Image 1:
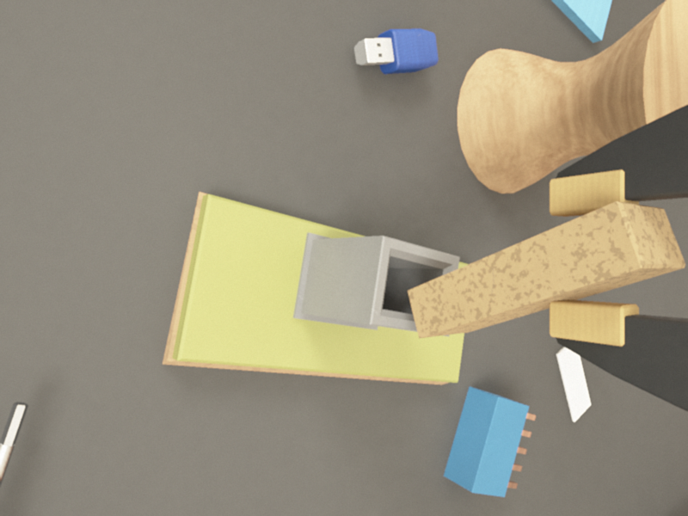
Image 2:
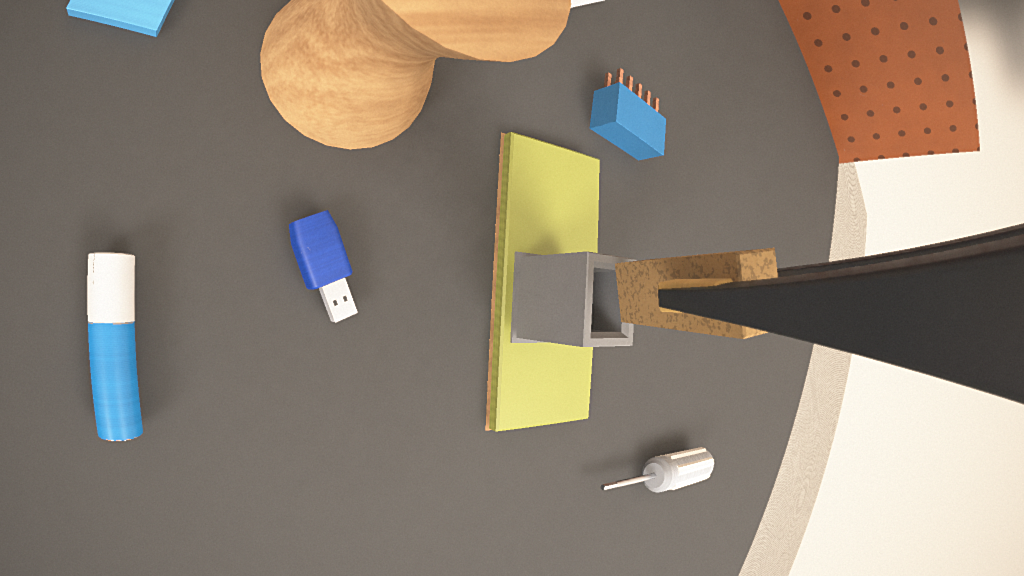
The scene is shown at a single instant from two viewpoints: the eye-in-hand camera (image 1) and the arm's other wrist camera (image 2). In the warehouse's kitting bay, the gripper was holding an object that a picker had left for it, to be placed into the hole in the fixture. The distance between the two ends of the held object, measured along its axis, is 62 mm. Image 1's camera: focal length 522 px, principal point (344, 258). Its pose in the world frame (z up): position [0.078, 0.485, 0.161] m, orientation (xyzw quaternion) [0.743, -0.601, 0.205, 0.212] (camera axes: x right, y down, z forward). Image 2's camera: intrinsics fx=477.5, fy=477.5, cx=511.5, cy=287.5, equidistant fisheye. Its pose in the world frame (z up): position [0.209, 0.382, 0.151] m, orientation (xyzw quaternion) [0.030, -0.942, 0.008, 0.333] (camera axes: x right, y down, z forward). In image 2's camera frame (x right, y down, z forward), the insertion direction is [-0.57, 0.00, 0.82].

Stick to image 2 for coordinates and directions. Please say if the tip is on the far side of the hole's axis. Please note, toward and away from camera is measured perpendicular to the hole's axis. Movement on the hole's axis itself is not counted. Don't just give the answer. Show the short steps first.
Image 2: tip at (634, 290), hole at (612, 300)
Image 1: tip at (436, 312), hole at (418, 288)
Let g be the gap along the axis, d the offset away from image 2's camera, and s the offset downward in image 2
s ≈ -3.8 mm
In image 2 it looks 7.6 mm out along the axis: 0.73 g + 0.68 d + 0.01 s = 7.6
In image 1 it looks 6.6 mm across the axis (down is positive): 1.0 d - 0.06 s = 6.6
Solving: g = 4.5 mm, d = 6.4 mm
So: yes

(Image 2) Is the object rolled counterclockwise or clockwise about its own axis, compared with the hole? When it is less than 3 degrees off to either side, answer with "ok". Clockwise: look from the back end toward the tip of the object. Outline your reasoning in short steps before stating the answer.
Across its tip, its midline runs from (631, 263) to (636, 317)
Matched to the hole, that would run from (635, 263) to (632, 317)
So it's rolled about 11° counterclockwise
So: counterclockwise

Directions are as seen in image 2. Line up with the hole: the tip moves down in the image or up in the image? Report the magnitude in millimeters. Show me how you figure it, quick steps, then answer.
Tip at (634, 290), hole at (612, 300)
Gap along the axis ≈ 4.6 mm
Pushed straight in, it lands at (624, 290)
Its miss has a component of 10.8 px up in the image
Scale that way ≈ 2.87 px/mm
Offset = 10.8 / 2.87 = 3.8 mm
So: down, 3.8 mm

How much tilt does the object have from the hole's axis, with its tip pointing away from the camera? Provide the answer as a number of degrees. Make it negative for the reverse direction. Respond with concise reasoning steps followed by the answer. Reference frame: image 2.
Tip at (634, 290)
10 mm back along its center line: (649, 290)
If it were straight, that would be at (656, 290)
The difference has a component of 6.2 px towards the camera
At about 1.85 px/mm, that's 6.2 / 1.85 = 3.4 mm
Its back end leans asin(3.4 / 10) = 20° that way, so its tip points away from the camera
So: 20
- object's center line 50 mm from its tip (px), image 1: (598, 254)
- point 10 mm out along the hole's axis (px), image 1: (443, 290)
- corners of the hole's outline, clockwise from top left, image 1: (394, 255), (447, 269), (441, 319), (386, 309)
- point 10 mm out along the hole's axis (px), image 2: (634, 301)
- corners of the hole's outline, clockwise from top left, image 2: (597, 267), (628, 271), (625, 332), (594, 332)
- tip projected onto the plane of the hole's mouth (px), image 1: (425, 311)
